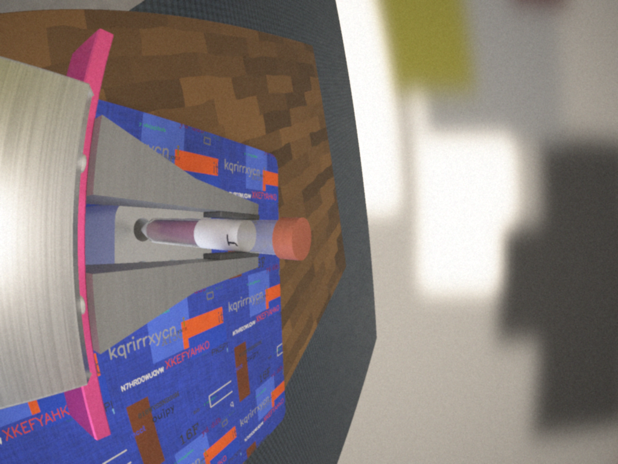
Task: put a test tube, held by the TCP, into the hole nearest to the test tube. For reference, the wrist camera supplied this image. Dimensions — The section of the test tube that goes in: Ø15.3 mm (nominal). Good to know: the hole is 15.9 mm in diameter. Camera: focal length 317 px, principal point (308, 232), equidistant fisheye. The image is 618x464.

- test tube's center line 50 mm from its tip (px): (196, 232)
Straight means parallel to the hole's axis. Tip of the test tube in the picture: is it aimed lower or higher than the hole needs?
higher
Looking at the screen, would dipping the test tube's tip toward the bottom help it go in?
Yes
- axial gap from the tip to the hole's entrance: 8.3 mm
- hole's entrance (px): (142, 229)
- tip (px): (143, 229)
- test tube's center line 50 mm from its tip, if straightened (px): (199, 229)
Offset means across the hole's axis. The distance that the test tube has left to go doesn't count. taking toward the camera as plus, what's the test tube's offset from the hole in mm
+5.6 mm
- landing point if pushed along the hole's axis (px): (136, 229)
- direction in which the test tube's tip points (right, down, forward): [-0.90, -0.04, 0.43]
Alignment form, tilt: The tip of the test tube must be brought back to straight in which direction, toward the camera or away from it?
The tip must be brought back 2.9° toward the camera.
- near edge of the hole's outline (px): (133, 229)
